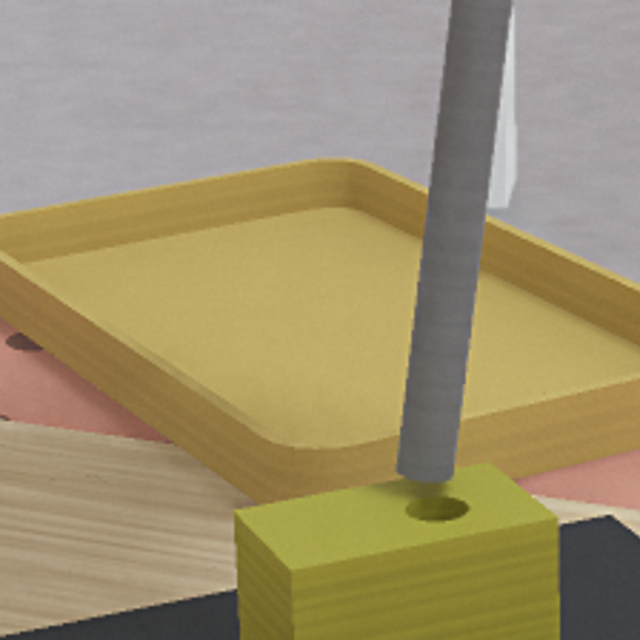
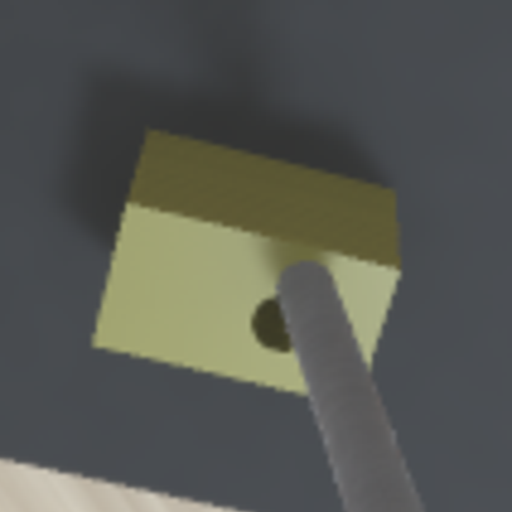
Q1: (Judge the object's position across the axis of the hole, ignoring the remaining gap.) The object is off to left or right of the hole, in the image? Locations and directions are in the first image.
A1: Left

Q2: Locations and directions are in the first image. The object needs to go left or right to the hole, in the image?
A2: Right

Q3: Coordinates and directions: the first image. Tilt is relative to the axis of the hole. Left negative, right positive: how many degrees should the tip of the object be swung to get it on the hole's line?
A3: 8°

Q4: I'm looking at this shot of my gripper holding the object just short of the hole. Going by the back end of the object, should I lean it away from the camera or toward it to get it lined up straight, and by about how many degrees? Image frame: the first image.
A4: Toward the camera, 5°

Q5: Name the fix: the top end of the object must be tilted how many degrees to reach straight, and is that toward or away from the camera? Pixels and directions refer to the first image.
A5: 5 degrees toward the camera

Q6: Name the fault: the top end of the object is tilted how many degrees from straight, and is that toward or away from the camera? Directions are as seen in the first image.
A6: 5 degrees away from the camera

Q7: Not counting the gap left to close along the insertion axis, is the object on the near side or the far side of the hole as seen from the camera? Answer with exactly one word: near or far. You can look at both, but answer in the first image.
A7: far

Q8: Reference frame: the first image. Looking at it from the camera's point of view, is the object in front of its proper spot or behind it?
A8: behind

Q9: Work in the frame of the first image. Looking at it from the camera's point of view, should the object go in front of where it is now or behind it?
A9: front
